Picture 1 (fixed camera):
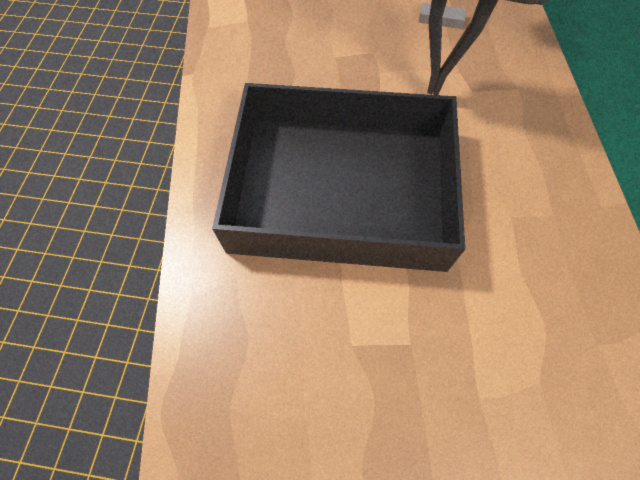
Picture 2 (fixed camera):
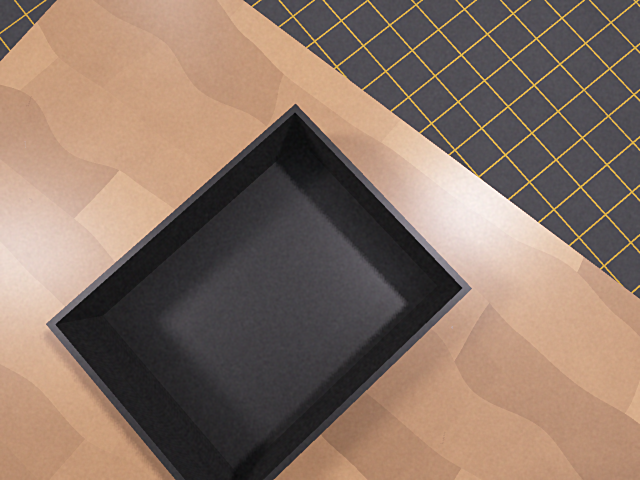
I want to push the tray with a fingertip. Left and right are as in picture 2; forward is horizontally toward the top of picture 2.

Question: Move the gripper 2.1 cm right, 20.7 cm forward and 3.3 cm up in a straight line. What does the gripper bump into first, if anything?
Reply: The tray
